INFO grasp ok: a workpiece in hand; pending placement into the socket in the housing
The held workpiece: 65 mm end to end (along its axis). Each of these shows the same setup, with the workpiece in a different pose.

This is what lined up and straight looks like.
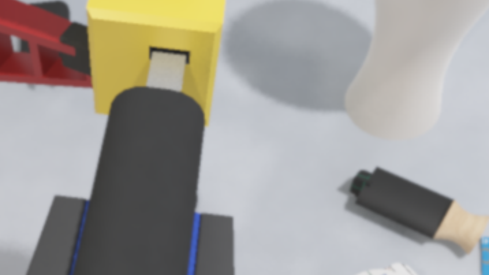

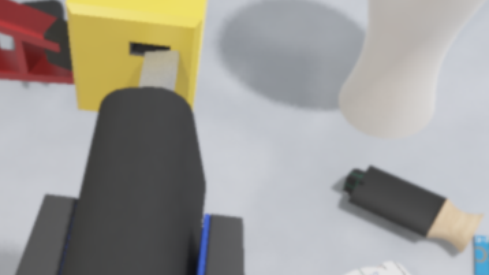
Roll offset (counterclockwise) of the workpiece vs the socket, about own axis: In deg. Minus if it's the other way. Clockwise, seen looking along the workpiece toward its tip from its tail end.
12
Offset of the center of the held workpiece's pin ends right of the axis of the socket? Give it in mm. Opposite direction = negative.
3.8
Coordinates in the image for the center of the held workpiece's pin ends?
[168, 79]
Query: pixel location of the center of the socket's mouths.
[149, 77]

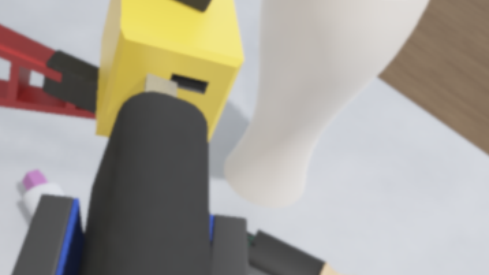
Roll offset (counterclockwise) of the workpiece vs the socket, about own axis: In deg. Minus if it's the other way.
-4
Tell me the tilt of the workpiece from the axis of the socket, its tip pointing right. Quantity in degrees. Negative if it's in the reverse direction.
3
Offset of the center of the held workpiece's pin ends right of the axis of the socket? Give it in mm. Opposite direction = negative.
-5.9
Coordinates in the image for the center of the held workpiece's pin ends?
[150, 105]
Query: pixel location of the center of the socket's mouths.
[179, 109]
